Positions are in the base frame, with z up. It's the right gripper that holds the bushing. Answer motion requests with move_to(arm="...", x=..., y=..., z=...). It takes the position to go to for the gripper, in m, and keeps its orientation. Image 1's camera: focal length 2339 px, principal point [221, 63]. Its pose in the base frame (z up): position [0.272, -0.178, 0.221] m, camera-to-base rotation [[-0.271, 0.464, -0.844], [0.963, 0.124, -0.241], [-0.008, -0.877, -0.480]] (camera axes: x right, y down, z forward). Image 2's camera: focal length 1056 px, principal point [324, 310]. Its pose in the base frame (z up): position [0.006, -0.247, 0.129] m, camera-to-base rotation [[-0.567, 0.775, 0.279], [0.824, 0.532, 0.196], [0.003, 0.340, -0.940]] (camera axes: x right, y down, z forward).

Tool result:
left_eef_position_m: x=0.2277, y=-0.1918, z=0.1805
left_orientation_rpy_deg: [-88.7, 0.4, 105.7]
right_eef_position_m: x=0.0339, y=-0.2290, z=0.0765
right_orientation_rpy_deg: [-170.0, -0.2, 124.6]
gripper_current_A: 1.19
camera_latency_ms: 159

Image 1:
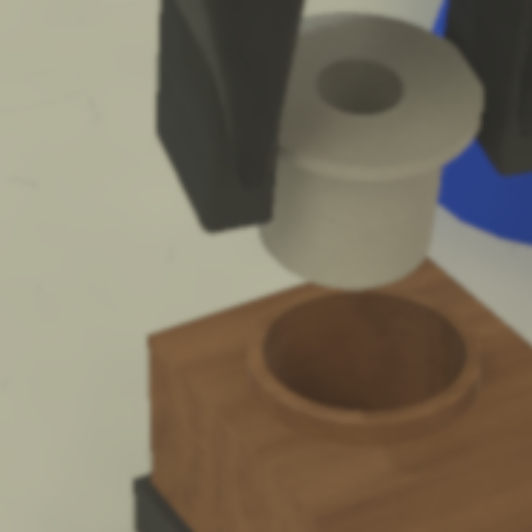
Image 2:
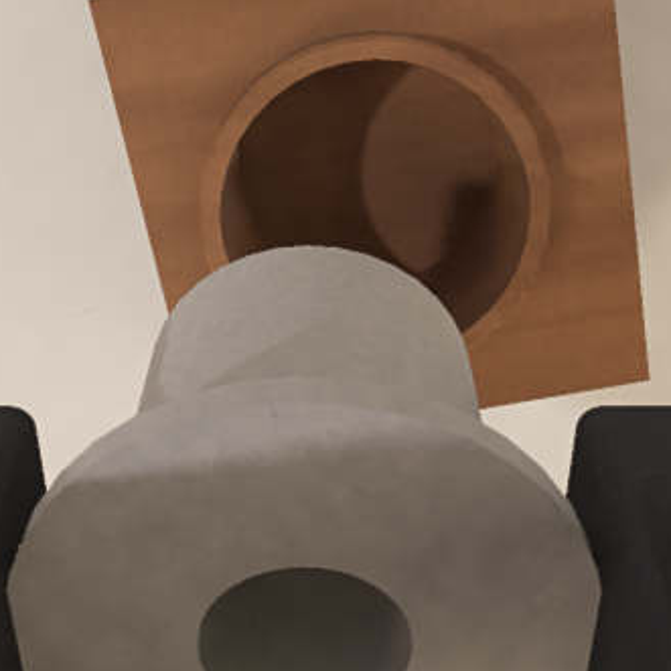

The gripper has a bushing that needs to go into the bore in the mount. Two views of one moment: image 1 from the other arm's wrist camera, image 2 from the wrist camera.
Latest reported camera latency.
159 ms
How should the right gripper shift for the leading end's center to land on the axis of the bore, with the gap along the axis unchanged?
move_to(arm="right", x=0.0260, y=-0.2278, z=0.0765)
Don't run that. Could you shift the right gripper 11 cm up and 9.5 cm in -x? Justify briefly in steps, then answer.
Now at x=0.0339, y=-0.2290, z=0.0765
Move by x=-0.0950, y=0.0000, z=0.1100
x: 0.0339 - 0.0950 = -0.0611
y: -0.2290 + 0.0000 = -0.2290
z: 0.0765 + 0.1100 = 0.1865
Final answer: move_to(arm="right", x=-0.0611, y=-0.2290, z=0.1865)
